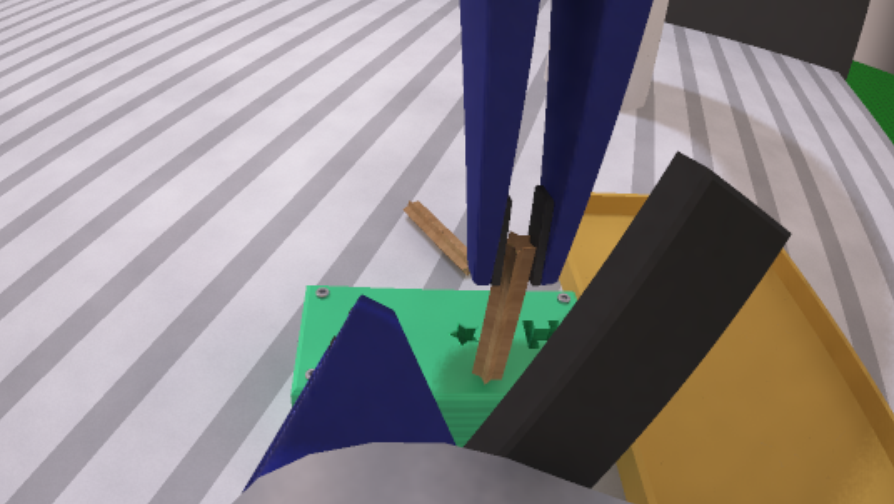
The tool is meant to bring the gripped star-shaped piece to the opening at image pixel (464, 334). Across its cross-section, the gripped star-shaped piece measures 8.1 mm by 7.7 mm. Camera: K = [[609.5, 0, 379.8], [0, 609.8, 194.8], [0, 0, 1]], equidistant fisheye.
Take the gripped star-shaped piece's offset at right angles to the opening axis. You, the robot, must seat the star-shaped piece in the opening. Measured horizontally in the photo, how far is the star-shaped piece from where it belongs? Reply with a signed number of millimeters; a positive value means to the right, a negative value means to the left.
+8.3 mm
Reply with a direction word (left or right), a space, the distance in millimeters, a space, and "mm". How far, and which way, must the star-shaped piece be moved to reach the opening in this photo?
left 8.3 mm
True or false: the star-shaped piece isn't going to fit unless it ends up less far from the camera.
False
